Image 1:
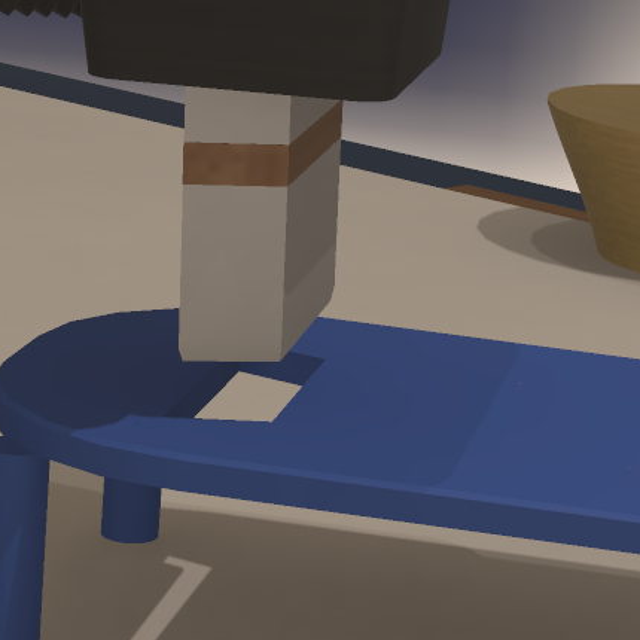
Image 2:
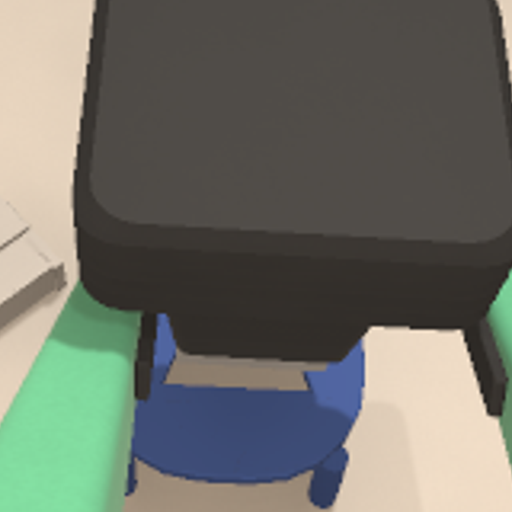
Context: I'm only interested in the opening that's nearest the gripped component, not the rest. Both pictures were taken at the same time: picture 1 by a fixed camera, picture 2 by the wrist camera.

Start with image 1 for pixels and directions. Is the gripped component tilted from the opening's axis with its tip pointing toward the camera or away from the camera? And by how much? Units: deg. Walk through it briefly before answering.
If it were straight, the gripped component would be seen about 76° from end-on
It's seen about 75° from end-on
Its rear end leans 76 - 75 = 1° toward the camera, so its tip points away from the camera
Final answer: away, 1°
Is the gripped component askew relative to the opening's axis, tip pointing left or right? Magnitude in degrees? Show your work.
Tip at x=263, y=325
20 mm back along its center line: x=272, y=67
If it were straight, that would be at x=283, y=67
The difference has a component of 10.9 px left
At about 13.45 px/mm, that's 10.9 / 13.45 = 0.8 mm
Its rear end leans asin(0.8 / 20) = 2° that way, so its tip points right
Final answer: right, 2°
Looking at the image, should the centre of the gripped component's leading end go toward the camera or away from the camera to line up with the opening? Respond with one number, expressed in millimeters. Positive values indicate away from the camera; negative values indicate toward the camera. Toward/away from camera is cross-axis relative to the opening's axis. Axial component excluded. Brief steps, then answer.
Image 1: tip at x=263, y=325, opening at x=252, y=382
Image 2: tip at x=250, y=348, opening at x=237, y=366
Let g be the gap along the axis, d the offset away from image 1's camera, and s the offset to the right in image 1
s ≈ 0.5 mm
In image 1 it looks 4.4 mm out along the axis: 0.97 g + 0.26 d = 4.4
In image 2 it looks 1.8 mm across the axis (right is positive): -0.96 d - 0.27 s = 1.8
Solving: g = 5.1 mm, d = -2.0 mm
Final answer: 2.0
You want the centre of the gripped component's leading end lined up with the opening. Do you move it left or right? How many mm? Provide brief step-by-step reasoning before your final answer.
Tip at x=263, y=325, opening at x=252, y=382
Gap along the axis ≈ 5.2 mm
Pushed straight in, it lands at x=258, y=390
Its miss has a component of 6.6 px right
Scale that way ≈ 12.93 px/mm
Offset = 6.6 / 12.93 = 0.5 mm
Final answer: left, 0.5 mm
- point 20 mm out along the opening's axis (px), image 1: x=271, y=130
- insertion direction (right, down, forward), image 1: [-0.11, 0.96, 0.27]
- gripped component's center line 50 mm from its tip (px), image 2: x=281, y=184
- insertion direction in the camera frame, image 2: [0.03, 0.59, 0.81]
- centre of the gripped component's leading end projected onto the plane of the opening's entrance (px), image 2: x=248, y=362
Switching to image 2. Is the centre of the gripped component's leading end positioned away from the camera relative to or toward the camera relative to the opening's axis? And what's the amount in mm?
away, 1.1 mm
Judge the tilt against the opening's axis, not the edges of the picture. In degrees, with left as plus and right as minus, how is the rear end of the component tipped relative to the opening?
-2°
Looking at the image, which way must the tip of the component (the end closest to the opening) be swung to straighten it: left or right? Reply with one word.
right
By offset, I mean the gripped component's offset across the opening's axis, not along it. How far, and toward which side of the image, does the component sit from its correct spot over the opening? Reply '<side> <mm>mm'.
right 1.8mm
